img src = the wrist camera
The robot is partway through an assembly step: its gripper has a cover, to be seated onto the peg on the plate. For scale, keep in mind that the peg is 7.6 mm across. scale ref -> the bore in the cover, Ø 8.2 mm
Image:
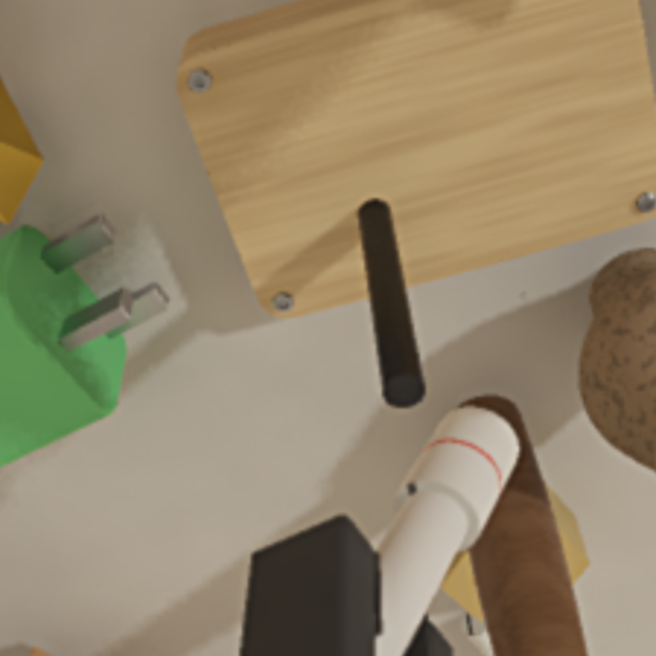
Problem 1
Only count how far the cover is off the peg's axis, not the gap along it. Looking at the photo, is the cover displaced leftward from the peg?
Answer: No
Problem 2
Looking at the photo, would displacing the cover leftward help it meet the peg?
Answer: Yes
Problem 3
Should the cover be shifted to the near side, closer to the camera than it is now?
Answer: No
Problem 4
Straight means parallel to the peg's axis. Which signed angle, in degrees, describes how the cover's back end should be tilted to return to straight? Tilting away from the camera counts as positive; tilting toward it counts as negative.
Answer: +10°
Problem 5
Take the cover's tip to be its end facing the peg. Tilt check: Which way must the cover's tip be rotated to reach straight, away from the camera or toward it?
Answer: The tip must be rotated 10° toward the camera.
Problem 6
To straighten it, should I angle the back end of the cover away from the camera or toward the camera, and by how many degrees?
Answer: Away from the camera, 10 degrees
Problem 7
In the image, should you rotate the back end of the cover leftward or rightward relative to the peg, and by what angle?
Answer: Rightward, 26°
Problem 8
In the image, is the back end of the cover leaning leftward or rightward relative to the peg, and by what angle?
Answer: Leftward, 26°
